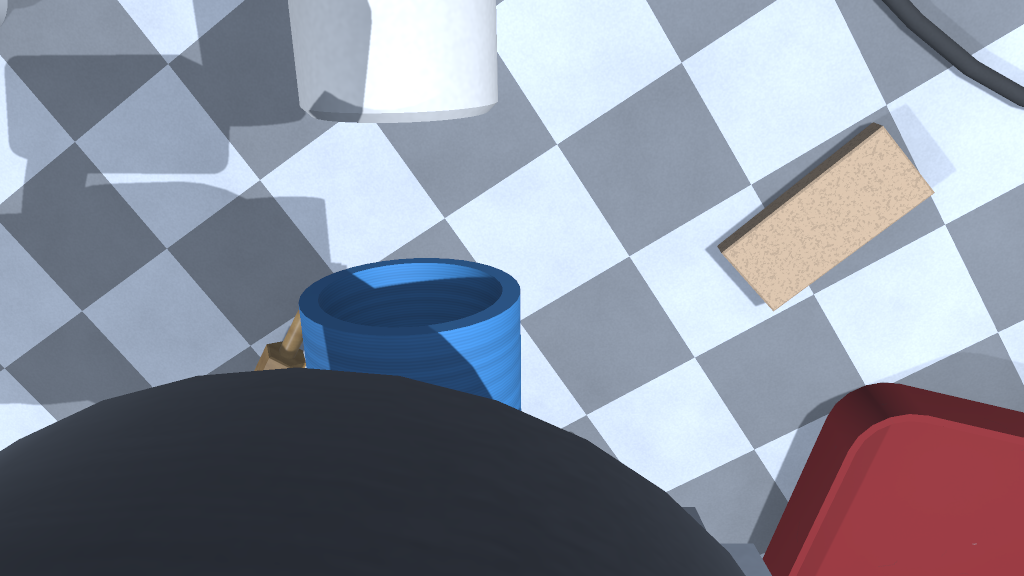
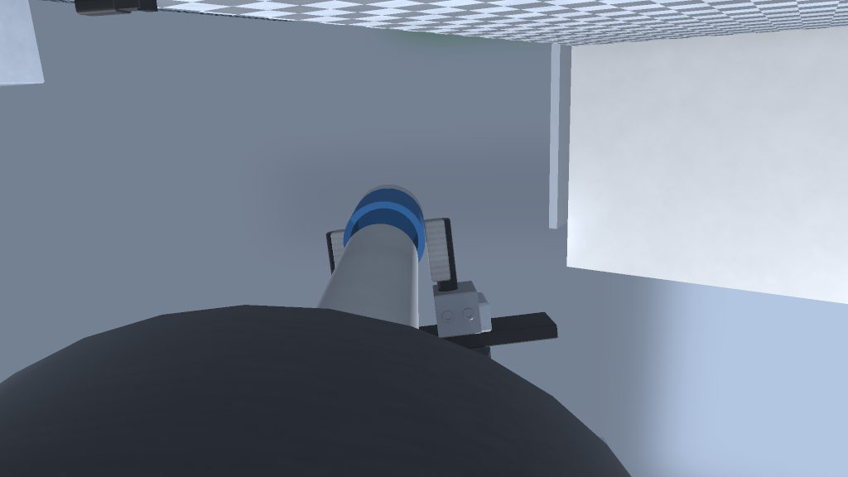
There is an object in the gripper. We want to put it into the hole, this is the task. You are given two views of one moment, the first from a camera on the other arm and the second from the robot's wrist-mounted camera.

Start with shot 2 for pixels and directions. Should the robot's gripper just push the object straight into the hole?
Yes. It's lined up and straight, so push it straight in.
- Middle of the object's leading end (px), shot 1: (401, 112)
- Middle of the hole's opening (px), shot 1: (411, 291)
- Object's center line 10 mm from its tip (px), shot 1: (395, 24)
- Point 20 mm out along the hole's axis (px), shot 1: (402, 139)
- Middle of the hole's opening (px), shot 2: (384, 241)
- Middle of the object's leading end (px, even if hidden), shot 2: (380, 259)
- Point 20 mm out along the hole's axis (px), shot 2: (381, 256)
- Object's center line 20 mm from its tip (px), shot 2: (376, 278)
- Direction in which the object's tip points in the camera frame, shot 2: [-0.01, -0.23, 0.97]
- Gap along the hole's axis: 23.3 mm
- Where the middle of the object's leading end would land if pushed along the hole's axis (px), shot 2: (384, 241)
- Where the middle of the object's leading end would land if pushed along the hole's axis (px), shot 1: (412, 291)
